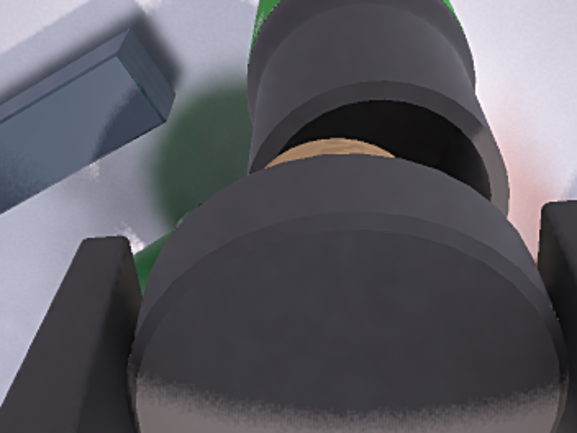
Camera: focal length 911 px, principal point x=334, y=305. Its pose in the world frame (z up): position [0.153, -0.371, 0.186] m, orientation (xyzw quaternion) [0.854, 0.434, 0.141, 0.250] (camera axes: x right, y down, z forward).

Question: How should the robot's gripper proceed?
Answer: Swing the grasped stopper's tail end 2.1 degrees toward the viewer, pivoting on its leading end. Shift the grasped stopper 5.2 mm to the right and 2.8 mm away from the viewer. Then guide it straight in.
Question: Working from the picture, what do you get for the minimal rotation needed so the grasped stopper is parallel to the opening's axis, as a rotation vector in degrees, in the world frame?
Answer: [0, -2, 0]
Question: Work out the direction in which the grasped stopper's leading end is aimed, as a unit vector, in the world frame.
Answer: [-0.04, 0.01, -1.00]
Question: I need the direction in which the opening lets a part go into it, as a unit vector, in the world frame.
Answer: [0.00, 0.00, -1.00]
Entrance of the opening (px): x=377, y=209
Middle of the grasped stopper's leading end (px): x=334, y=224
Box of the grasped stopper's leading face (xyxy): [242, 139, 427, 299]
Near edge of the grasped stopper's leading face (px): x=325, y=139
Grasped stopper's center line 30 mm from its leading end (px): x=348, y=394
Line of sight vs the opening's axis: 27.6 degrees
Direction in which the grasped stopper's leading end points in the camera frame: [-0.04, -0.58, 0.82]
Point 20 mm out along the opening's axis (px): x=388, y=296
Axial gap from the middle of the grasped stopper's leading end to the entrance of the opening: 8.0 mm
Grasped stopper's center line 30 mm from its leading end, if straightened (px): x=342, y=385
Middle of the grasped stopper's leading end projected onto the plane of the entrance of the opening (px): x=333, y=193
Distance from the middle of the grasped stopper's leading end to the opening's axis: 5.9 mm
